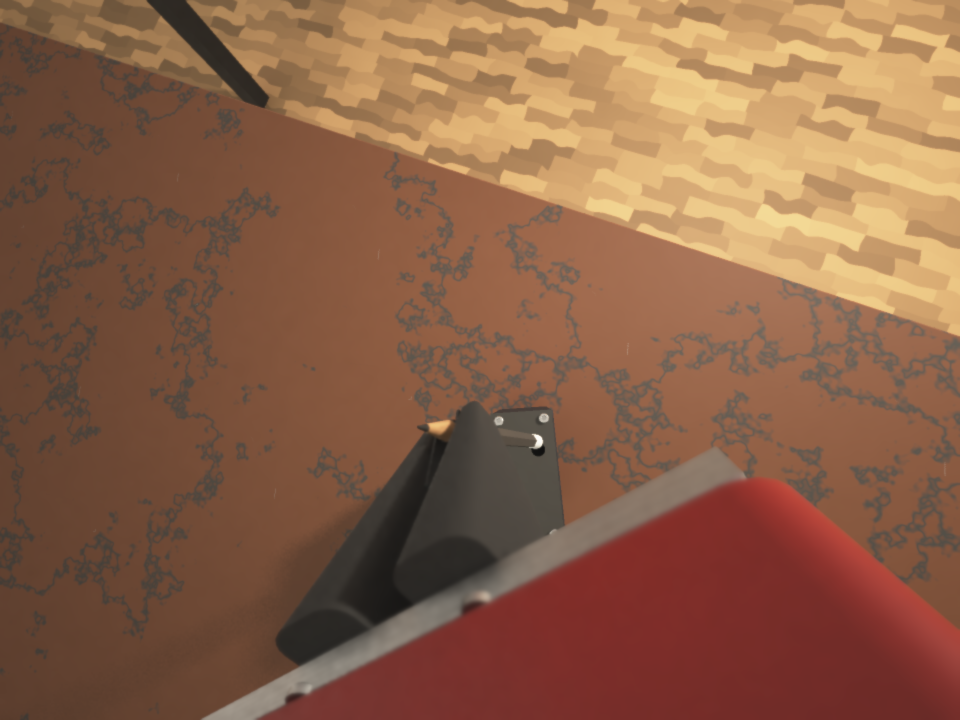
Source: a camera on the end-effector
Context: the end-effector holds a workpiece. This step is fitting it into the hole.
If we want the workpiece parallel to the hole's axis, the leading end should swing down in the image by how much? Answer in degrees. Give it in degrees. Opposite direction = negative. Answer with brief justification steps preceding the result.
Leading end at (536,441)
50 mm back along its center line: (510,438)
If it were straight, that would be at (537,435)
The difference has a component of 2.4 px down in the image
At about 2.11 px/mm, that's 2.4 / 2.11 = 1.1 mm
Its tail end leans asin(1.1 / 50) = 1° that way, so its leading end points up in the image
Answer: 1
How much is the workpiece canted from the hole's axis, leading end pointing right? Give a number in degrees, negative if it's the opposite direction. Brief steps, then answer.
Leading end at (536,441)
50 mm back along its center line: (510,438)
If it were straight, that would be at (537,435)
The difference has a component of 26.6 px left
At about 2.08 px/mm, that's 26.6 / 2.08 = 12.8 mm
Its tail end leans asin(12.8 / 50) = 15° that way, so its leading end points right
Answer: 15
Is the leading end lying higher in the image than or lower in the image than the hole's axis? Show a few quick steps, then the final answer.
Leading end at (536,441), hole at (538,449)
Gap along the axis ≈ 16.2 mm
Pushed straight in, it lands at (536,443)
Its miss has a component of 6.4 px up in the image
Scale that way ≈ 1.58 px/mm
Offset = 6.4 / 1.58 = 4.1 mm
Answer: Higher
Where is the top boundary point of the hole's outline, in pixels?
(537,442)
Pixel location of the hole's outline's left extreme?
(531,449)
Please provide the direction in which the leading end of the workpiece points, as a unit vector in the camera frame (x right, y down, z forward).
[0.39, 0.23, 0.89]
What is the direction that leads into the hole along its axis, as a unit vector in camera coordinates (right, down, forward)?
[0.14, 0.27, 0.95]
